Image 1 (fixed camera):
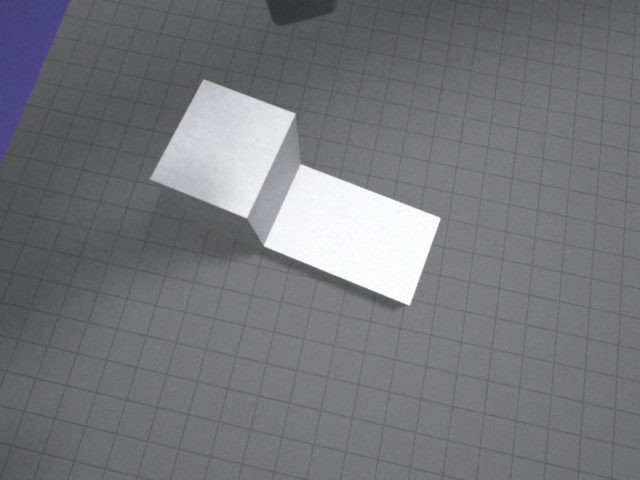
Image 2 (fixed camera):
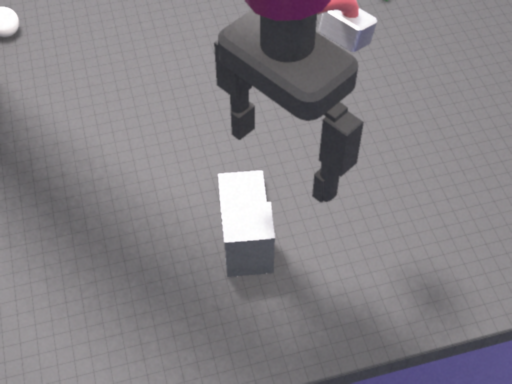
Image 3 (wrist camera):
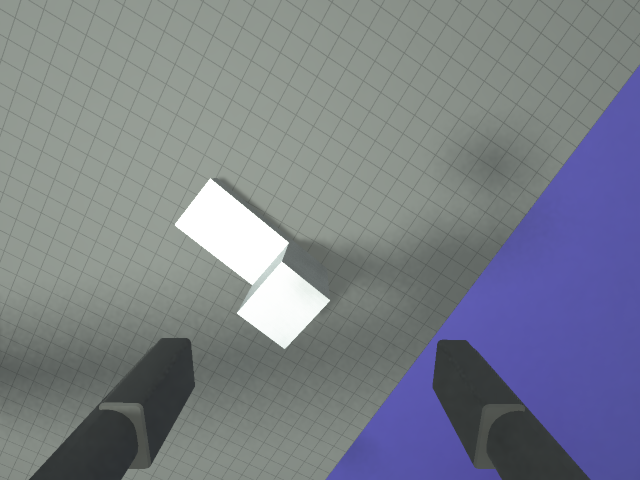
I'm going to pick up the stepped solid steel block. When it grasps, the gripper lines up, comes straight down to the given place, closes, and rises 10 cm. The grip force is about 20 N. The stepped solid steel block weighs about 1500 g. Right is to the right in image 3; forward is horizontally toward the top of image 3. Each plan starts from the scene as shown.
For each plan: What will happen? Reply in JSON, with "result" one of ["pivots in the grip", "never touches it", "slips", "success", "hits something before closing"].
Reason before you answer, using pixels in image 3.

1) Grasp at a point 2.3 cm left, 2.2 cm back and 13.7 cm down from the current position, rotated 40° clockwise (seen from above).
Open fingertips: [244, 249] and [327, 313]
Their height above the table: 2.3 cm
Way in: clear.
The fingers overlap it by 4.4 cm from their tips.
Width at the pads: 4.1 cm
Once gripped, the pads press on it head-on.
Weight: about 1500 g
Center of mass: [270, 269], 1.8 cm horizontally from the middle of where it's gripped
The pads can hold that.
Answer: {"result": "success"}

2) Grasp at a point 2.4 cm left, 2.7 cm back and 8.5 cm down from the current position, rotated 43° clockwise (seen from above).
Open fingertips: [228, 274] and [326, 358]
Their height above the table: 7.5 cm
Way in: clear.
Between the pads: nothing. They close 0.8 cm short of it.
Answer: {"result": "never touches it"}

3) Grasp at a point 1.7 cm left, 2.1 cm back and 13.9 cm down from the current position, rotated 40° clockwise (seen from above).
Open fingertips: [253, 247] and [334, 311]
Their height above the table: 2.2 cm
Way in: clear.
The fingers overlap it by 4.5 cm from their tips.
Width at the pads: 4.1 cm
Once gripped, the pads press on it head-on.
Weight: about 1500 g
Center of mass: [270, 269], 1.8 cm horizontally from the middle of where it's gripped
The pads can hold that.
Answer: {"result": "success"}

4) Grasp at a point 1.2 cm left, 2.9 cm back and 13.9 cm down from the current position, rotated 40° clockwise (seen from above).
Open fingertips: [259, 256] and [340, 320]
Their height above the table: 2.2 cm
Way in: clear.
The fingers overlap it by 4.5 cm from their tips.
Width at the pads: 4.1 cm
Once gripped, the pads press on it head-on.
Weight: about 1500 g
Center of mass: [270, 269], 1.8 cm horizontally from the middle of where it's gripped
The pads can hold that.
Answer: {"result": "success"}

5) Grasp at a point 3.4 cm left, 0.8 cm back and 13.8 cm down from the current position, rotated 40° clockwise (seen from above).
Open fingertips: [231, 231] and [314, 297]
Their height above the table: 2.2 cm
Way in: clear.
The fingers overlap it by 4.5 cm from their tips.
Width at the pads: 4.1 cm
Once gripped, the pads press on it head-on.
Weight: about 1500 g
Center of mass: [270, 269], 1.8 cm horizontally from the middle of where it's gripped
The pads can hold that.
Answer: {"result": "success"}
